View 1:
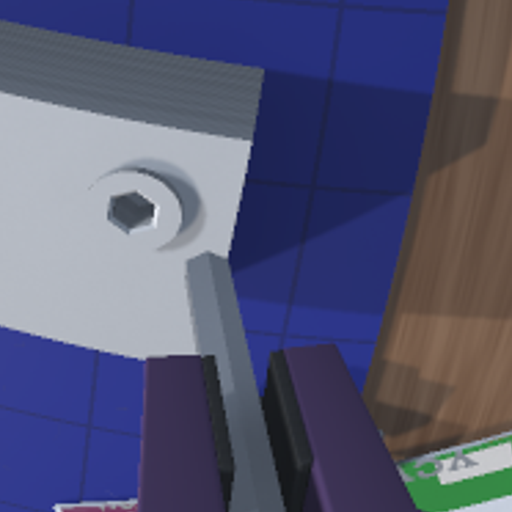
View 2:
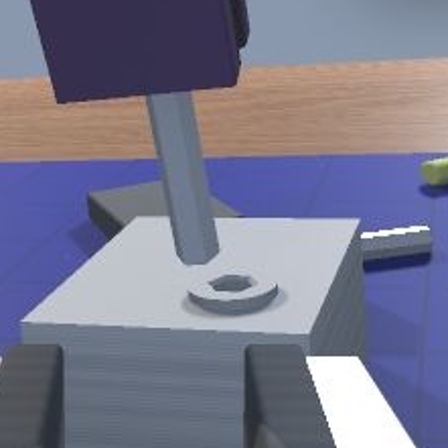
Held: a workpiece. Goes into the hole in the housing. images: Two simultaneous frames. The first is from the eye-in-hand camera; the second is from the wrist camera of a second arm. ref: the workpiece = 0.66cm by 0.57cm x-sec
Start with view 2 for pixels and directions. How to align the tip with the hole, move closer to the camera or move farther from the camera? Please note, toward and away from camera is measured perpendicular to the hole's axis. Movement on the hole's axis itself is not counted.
farther
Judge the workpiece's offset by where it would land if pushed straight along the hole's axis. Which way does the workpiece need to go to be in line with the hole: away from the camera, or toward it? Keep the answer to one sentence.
It needs to go away from the camera.
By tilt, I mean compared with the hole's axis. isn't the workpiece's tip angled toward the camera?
no
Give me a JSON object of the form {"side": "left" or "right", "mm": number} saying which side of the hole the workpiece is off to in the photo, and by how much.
{"side": "left", "mm": 4.8}
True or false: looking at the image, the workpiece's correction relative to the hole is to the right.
True
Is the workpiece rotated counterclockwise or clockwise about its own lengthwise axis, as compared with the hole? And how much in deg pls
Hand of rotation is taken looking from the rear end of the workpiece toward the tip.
counterclockwise, 7°
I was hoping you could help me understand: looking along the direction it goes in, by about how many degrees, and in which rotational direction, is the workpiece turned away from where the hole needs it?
7° counterclockwise
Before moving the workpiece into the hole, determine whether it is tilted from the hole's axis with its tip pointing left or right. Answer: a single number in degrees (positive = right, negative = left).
5
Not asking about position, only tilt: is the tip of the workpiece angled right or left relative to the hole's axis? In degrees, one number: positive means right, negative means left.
5
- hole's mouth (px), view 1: [132, 212]
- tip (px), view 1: [205, 267]
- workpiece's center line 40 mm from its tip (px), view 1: [245, 478]
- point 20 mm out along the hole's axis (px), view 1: [101, 287]
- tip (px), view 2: [198, 255]
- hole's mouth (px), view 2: [232, 283]
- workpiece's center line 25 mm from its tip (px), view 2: [169, 101]
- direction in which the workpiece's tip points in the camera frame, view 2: [0.18, 0.91, 0.37]
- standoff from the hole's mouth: 8.7 mm
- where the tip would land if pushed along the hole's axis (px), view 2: [203, 312]
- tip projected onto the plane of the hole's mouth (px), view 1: [213, 235]
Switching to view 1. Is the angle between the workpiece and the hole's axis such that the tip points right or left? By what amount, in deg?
left, 14°
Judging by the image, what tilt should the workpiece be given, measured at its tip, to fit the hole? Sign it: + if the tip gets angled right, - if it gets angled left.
14°
